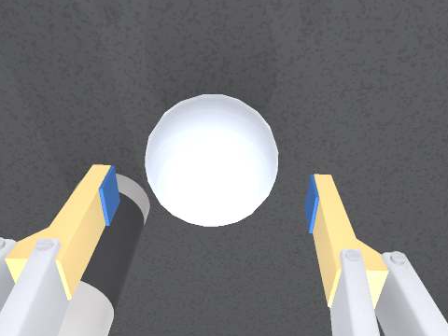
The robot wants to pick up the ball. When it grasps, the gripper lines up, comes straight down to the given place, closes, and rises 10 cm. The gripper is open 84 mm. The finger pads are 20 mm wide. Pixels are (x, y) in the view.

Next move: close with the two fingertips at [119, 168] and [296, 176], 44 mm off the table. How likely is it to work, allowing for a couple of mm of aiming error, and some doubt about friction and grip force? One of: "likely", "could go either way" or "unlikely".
could go either way
